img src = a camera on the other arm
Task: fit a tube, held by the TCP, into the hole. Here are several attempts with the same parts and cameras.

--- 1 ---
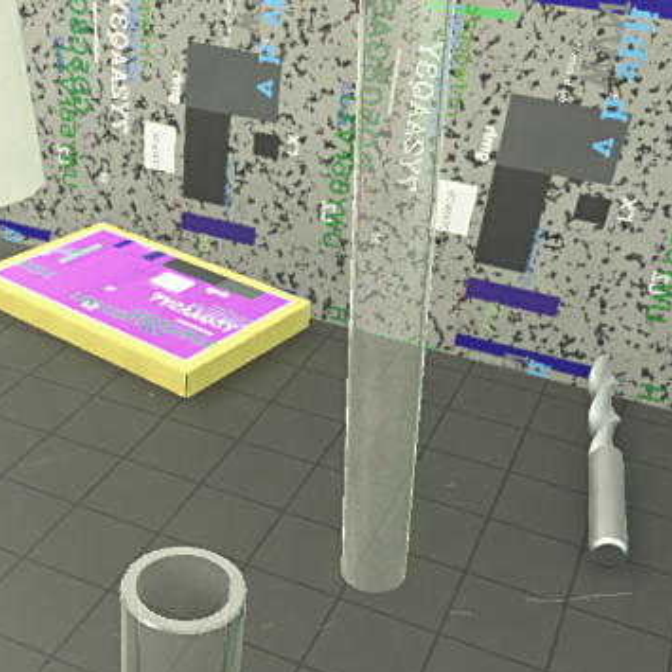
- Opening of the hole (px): (184, 586)
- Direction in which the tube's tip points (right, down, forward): [0.07, 0.79, 0.61]

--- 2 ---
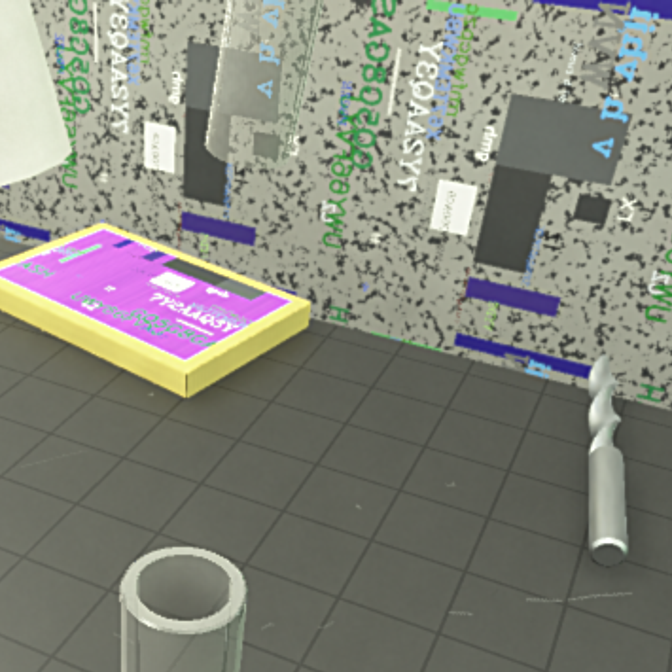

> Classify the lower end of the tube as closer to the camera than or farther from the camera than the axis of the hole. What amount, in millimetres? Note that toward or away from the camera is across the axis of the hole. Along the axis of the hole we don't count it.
0.0 mm
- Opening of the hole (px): (184, 586)
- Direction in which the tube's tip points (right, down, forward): [-0.14, 0.73, 0.67]

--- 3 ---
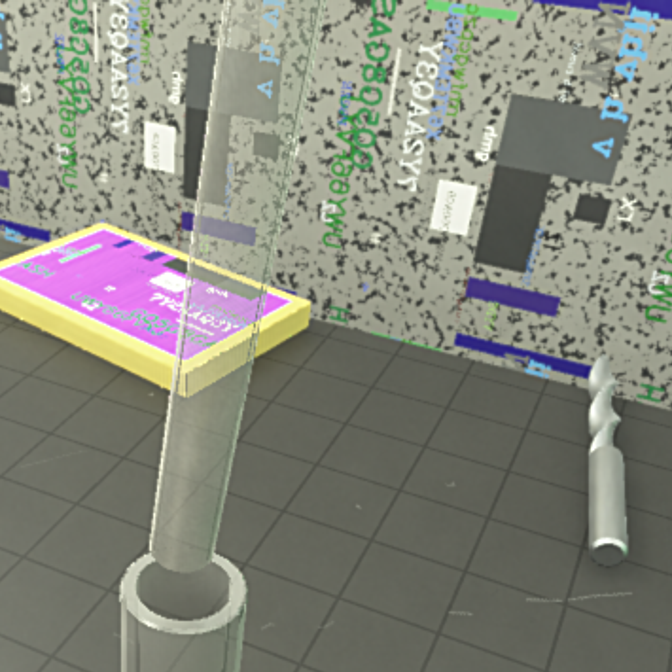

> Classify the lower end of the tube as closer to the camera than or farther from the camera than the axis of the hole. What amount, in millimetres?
Closer, 2.0 mm
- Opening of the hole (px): (184, 586)
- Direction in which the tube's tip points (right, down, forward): [-0.13, 0.72, 0.68]

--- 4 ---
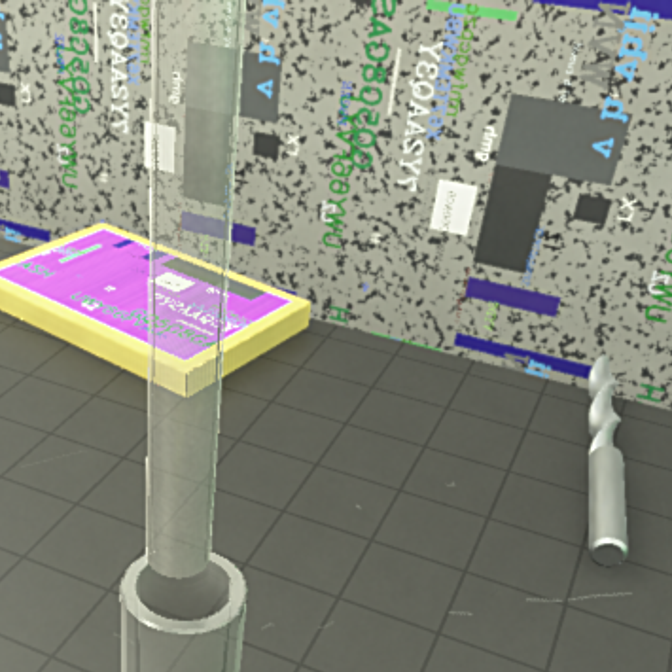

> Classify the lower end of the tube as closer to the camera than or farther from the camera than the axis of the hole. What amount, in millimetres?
Closer, 1.3 mm
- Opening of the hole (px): (184, 586)
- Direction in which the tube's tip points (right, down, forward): [-0.04, 0.79, 0.62]

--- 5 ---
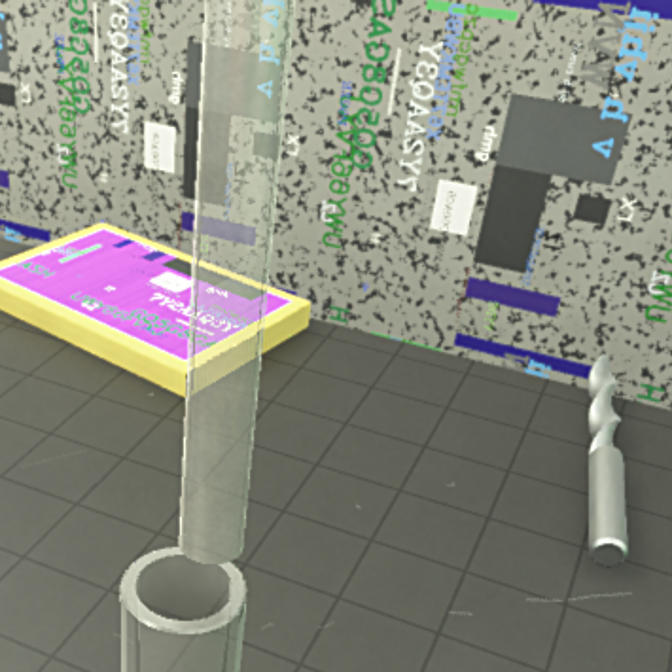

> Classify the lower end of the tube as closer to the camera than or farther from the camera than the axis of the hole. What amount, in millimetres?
Closer, 0.1 mm
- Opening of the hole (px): (184, 586)
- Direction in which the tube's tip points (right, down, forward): [-0.05, 0.82, 0.58]

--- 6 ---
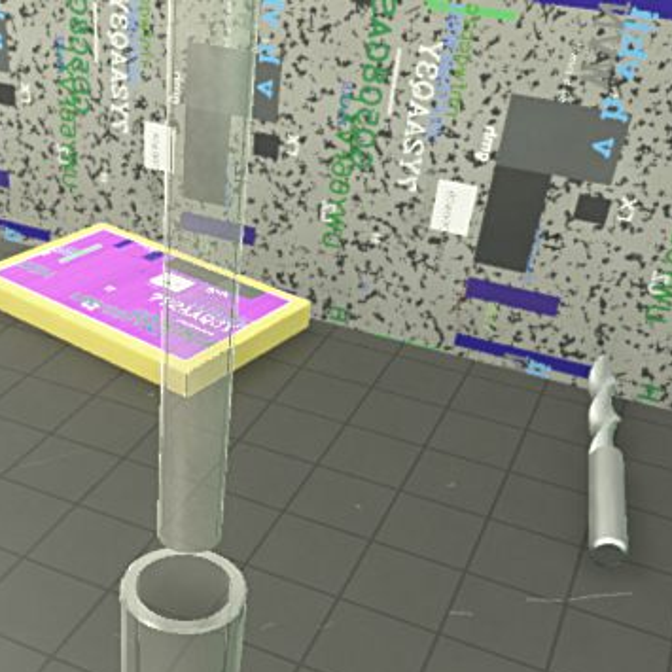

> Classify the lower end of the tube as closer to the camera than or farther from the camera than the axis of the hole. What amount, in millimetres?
Farther, 2.0 mm
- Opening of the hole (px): (184, 586)
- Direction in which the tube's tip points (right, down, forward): [-0.04, 0.78, 0.62]

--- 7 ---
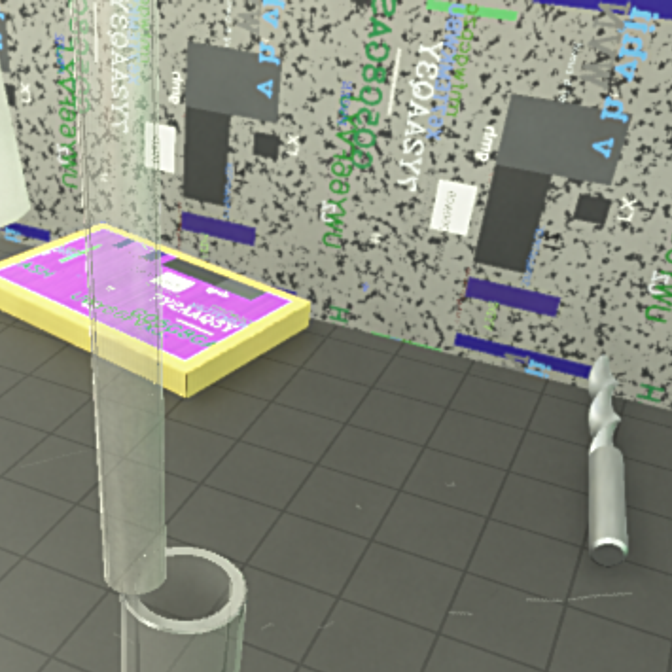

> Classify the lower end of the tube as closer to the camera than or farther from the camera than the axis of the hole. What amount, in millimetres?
Farther, 1.6 mm
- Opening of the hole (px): (184, 586)
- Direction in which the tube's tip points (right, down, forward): [0.00, 0.83, 0.55]

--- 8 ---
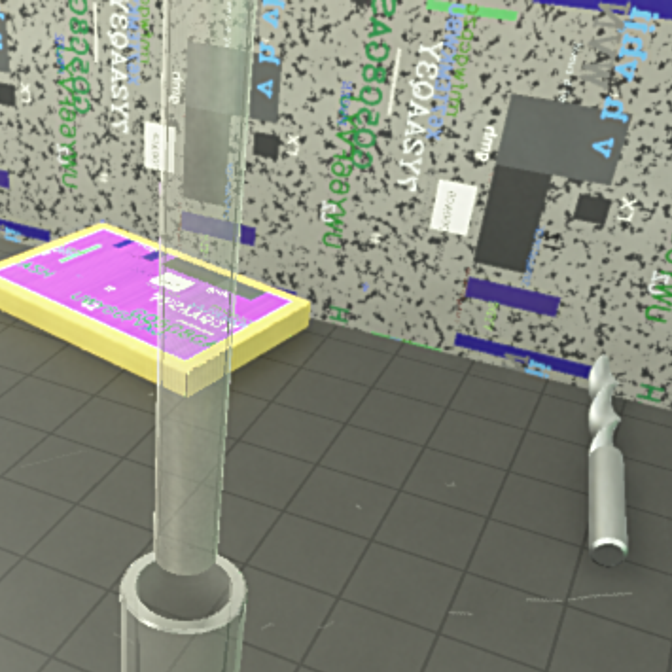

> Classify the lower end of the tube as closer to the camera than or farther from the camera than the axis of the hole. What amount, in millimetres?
0.0 mm
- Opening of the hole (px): (184, 586)
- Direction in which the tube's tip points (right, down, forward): [-0.04, 0.78, 0.62]
